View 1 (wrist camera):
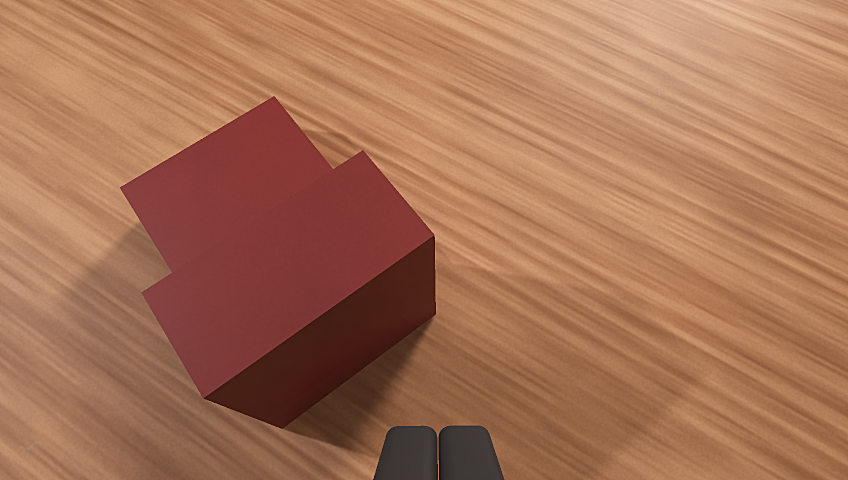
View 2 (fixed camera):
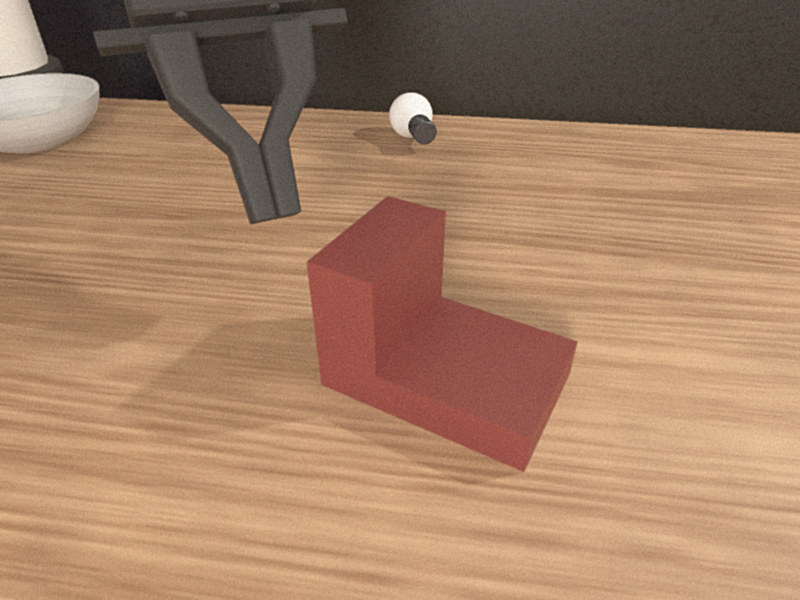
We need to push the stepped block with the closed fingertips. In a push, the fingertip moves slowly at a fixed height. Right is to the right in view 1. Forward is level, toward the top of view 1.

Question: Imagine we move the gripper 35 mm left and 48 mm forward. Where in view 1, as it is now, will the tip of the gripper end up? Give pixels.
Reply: [279, 237]

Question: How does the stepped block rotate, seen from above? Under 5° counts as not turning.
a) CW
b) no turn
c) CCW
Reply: b

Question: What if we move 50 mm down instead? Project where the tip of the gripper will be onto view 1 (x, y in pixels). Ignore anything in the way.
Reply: [438, 475]

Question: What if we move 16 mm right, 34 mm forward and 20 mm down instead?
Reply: [503, 321]

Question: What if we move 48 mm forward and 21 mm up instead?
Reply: [435, 190]

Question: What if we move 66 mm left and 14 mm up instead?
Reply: [45, 466]

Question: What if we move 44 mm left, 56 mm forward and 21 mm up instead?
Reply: [212, 158]
